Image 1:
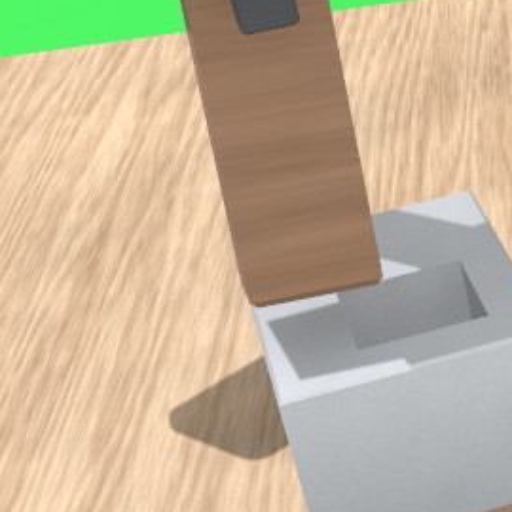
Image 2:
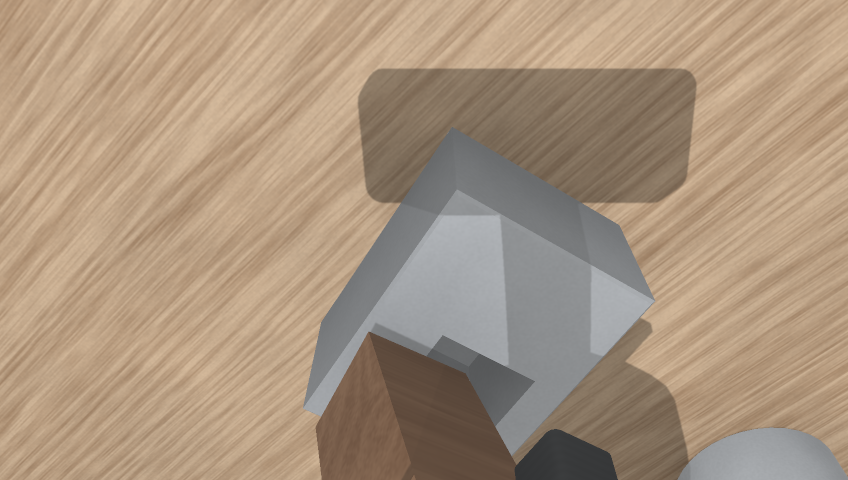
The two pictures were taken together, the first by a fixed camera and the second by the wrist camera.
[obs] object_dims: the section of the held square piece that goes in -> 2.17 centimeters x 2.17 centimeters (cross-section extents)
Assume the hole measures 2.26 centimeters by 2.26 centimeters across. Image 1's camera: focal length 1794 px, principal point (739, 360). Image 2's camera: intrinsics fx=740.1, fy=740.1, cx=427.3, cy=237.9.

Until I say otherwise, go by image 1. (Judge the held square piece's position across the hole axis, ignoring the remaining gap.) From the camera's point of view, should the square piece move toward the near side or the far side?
Toward the far side.
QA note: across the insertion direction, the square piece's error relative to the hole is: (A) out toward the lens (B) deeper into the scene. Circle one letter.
A
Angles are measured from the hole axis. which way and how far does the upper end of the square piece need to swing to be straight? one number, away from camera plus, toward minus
-17°
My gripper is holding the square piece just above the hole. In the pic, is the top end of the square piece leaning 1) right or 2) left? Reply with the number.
1
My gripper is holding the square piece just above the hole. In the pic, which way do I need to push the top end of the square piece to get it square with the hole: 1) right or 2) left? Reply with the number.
2
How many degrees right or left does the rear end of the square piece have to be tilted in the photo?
2° left.
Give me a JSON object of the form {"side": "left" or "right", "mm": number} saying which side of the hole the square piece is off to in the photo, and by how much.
{"side": "left", "mm": 15}
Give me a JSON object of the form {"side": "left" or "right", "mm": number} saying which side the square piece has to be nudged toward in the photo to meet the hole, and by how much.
{"side": "right", "mm": 15}
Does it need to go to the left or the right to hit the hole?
right
